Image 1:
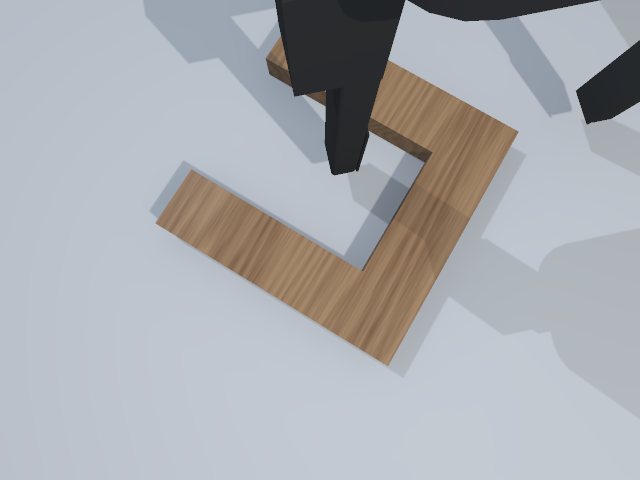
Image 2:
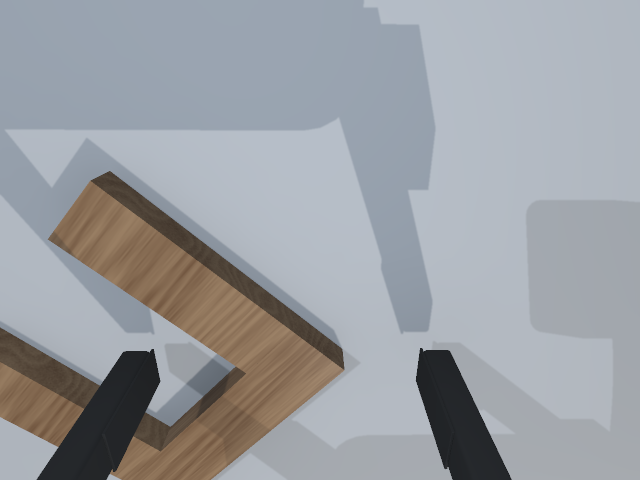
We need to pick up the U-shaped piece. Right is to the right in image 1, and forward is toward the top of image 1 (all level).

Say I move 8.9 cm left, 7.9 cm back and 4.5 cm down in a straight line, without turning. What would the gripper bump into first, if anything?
The U-shaped piece
